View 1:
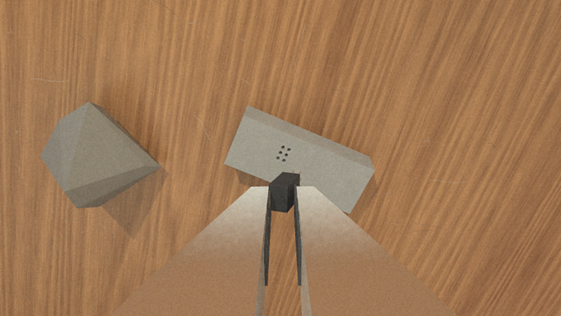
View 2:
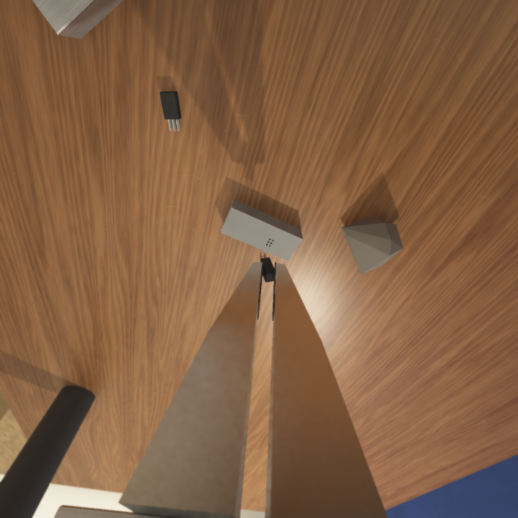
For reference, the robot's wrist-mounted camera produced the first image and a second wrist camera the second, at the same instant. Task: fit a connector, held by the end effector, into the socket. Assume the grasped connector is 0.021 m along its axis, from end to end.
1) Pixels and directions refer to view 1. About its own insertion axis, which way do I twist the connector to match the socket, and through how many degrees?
Clockwise, through 24 degrees.

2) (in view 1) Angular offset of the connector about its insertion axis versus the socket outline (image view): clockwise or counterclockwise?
counterclockwise
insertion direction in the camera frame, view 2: [0.04, -0.58, 0.82]
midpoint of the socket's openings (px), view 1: [283, 154]
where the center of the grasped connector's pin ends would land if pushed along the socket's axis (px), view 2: [262, 240]
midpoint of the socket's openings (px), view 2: [269, 242]
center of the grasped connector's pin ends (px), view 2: [262, 255]
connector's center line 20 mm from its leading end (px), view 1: [278, 198]

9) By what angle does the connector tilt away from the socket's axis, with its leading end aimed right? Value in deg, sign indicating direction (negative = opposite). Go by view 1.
17

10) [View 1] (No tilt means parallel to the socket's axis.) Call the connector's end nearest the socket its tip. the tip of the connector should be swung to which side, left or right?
left

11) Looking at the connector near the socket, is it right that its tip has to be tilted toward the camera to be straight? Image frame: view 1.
Yes

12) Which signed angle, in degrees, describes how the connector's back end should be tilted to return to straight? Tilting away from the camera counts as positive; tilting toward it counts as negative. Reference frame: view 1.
+8°

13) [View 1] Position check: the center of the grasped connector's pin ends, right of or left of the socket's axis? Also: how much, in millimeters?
right, 5 mm

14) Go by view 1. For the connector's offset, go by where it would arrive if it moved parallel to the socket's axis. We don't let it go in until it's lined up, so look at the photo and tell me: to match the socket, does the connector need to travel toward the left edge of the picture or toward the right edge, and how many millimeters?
Toward the left edge, 5 mm
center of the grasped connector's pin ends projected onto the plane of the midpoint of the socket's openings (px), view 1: [296, 157]

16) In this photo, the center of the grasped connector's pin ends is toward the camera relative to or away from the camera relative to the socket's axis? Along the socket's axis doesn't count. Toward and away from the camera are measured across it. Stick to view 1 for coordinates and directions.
away

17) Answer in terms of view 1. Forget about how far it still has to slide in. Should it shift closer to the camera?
Yes
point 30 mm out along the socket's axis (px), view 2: [269, 266]
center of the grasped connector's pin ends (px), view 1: [296, 178]
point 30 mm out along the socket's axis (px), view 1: [281, 189]
